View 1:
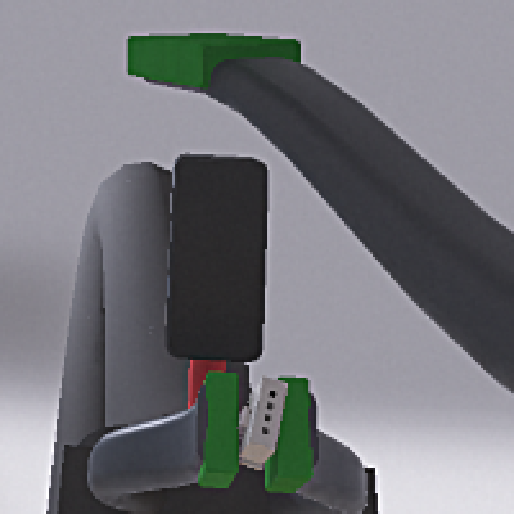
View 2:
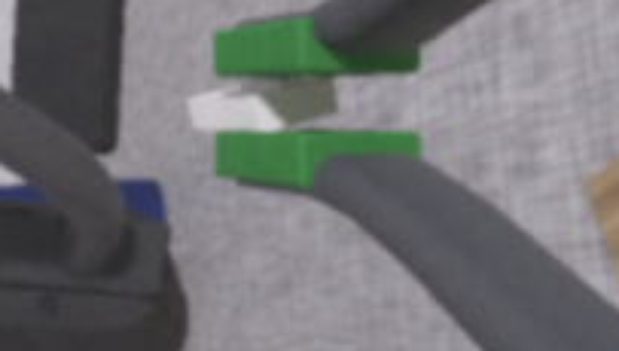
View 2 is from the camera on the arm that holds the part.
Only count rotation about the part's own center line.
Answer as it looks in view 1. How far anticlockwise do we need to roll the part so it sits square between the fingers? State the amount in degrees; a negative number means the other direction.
13
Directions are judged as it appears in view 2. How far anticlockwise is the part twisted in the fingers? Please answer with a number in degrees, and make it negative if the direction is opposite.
13
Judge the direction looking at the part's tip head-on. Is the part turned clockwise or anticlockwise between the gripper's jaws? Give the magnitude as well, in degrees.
Clockwise, 13°
